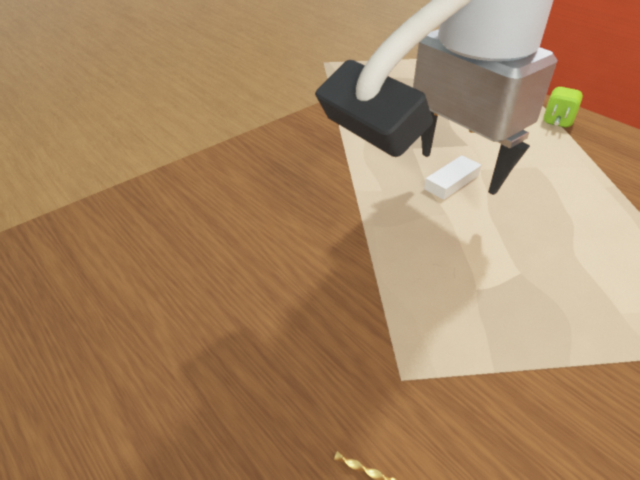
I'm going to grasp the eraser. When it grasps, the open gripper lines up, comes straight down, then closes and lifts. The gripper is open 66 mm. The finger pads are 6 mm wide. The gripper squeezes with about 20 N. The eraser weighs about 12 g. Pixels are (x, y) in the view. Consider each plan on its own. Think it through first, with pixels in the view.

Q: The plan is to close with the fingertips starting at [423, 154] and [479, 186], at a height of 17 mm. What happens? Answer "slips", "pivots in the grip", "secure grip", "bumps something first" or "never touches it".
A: Way in: clear.
Between the pads: nothing. They close 5 mm short of it.
Answer: never touches it

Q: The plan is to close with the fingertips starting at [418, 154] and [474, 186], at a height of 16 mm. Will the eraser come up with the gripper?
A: Way in: clear.
Between the pads: nothing. They close 4 mm short of it.
Answer: No.

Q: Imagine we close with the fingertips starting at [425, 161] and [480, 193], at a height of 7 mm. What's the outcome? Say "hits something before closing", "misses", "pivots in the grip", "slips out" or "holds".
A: Way in: clear.
The fingers overlap it by 6 mm from their tips.
Width at the pads: 22 mm
Once gripped, the pads press on it about 5° from head-on.
Weight: about 12 g
Center of mass: [453, 176], 1 mm horizontally from the middle of where it's gripped
The pads can hold that.
Answer: holds
